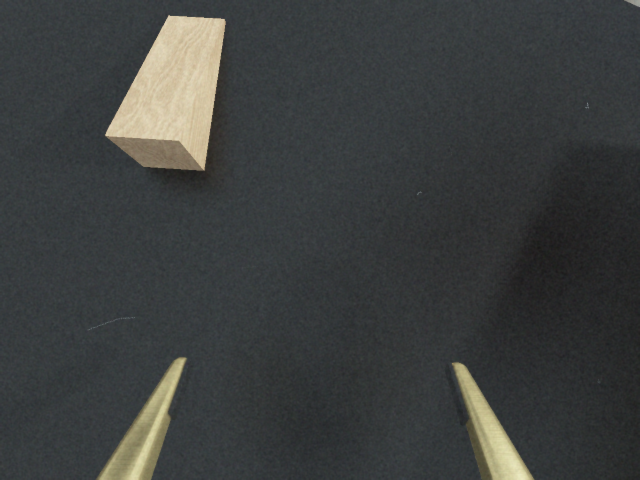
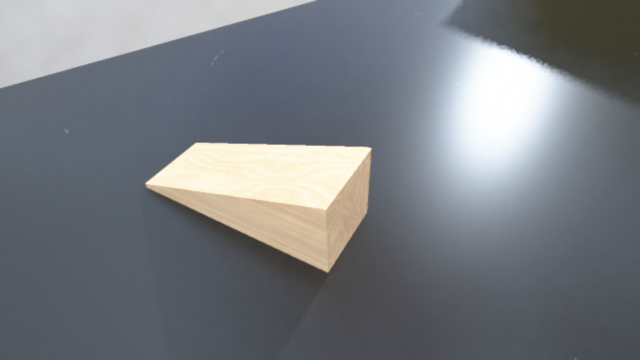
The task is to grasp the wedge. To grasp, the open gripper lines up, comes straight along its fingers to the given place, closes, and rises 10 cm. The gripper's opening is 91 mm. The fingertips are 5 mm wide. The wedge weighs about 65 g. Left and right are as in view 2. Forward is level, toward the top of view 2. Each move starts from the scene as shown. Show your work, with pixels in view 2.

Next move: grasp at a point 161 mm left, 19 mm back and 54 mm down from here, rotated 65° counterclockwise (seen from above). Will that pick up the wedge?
Open fingertips: (258, 119) and (378, 219)
Their height above the table: 33 mm
Way in: clear.
The fingers overlap it by 17 mm from their tips.
They meet a corner or a slope.
That's too steep for friction to hold.
Answer: No.

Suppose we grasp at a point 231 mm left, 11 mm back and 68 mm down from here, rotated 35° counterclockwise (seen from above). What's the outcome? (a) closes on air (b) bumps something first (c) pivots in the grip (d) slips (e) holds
Open fingertips: (182, 124) and (157, 249)
Their height above the table: 19 mm
Way in: clear.
Between the pads: nothing. They close 4 mm to the side of it.
Answer: a
